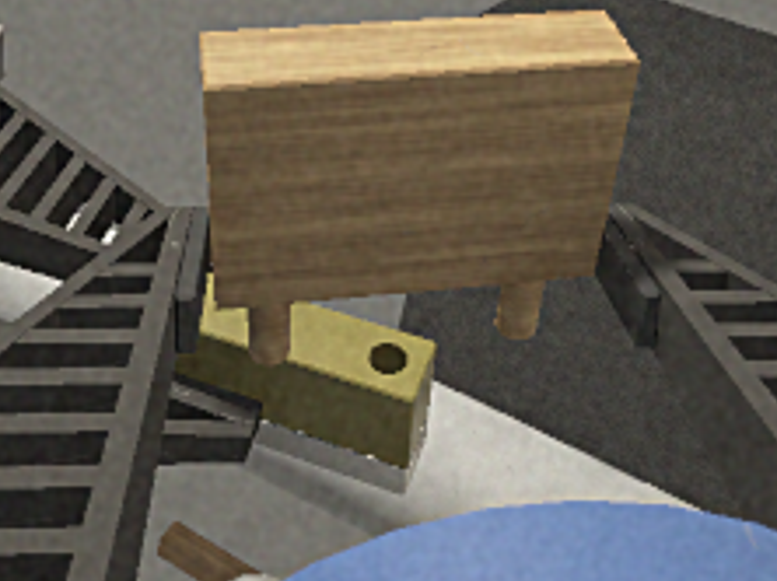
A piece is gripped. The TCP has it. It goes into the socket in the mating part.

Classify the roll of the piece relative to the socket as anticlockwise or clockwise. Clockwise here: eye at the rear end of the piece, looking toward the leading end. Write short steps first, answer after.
Across its leading end, its midline runs from (249, 353) to (534, 325)
Matched to the socket, that would run from (262, 297) to (537, 384)
So it's rolled about 30° anticlockwise
Answer: anticlockwise

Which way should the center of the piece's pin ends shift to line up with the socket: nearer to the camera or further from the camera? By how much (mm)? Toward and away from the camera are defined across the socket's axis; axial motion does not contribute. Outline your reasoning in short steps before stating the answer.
Leading end at (394, 339), socket at (280, 324)
Gap along the axis ≈ 10.6 mm
Pushed straight in, it lands at (390, 387)
Its miss has a component of 59.1 px nearer to the camera
Scale that way ≈ 5.05 px/mm
Offset = 59.1 / 5.05 = 11.7 mm
Answer: 11.7 mm further

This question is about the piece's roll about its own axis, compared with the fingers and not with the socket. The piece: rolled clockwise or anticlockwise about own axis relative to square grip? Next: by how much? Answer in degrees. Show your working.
Across its leading end, its midline runs from (249, 353) to (534, 325)
Square in the fingers, that would run from (249, 340) to (538, 338)
So it's rolled about 6° anticlockwise
Answer: 6° anticlockwise

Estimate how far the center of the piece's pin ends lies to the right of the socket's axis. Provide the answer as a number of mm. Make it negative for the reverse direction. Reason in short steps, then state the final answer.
Leading end at (394, 339), socket at (280, 324)
Gap along the axis ≈ 10.6 mm
Pushed straight in, it lands at (390, 387)
Its miss has a component of 112.3 px to the right
Scale that way ≈ 6.36 px/mm
Offset = 112.3 / 6.36 = 17.7 mm
Answer: 17.7
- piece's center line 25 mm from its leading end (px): (404, 211)
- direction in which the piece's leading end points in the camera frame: [-0.03, 0.84, 0.54]
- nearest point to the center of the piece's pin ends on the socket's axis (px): (280, 276)
